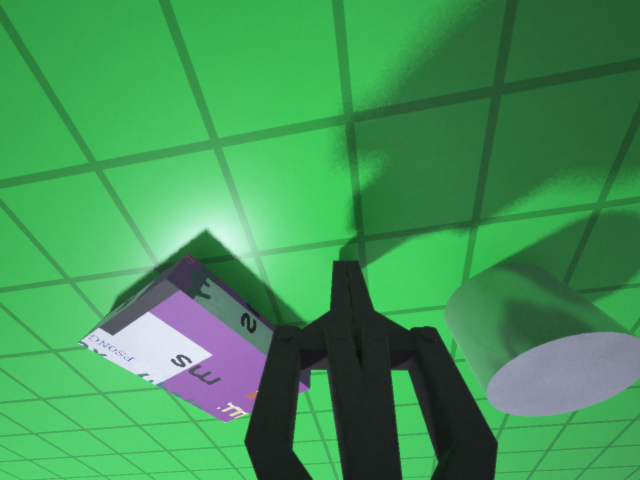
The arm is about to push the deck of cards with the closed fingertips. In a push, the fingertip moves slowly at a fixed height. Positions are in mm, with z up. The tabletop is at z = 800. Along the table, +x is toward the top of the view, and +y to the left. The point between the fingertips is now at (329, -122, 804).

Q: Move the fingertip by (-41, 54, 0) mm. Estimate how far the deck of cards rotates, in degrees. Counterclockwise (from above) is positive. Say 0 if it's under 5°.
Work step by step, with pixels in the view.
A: The push goes from (345, 270) to (235, 333).
In the view, it goes mostly left.
The center of mass is at (210, 351). Projected to the push's height, it's at (213, 343).
The push's line passes through the center of mass.
Pushing left, through the center of mass, slides it with almost no turn.
Answer: 0

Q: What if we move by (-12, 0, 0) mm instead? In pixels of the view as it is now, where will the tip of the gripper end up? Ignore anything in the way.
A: (343, 292)
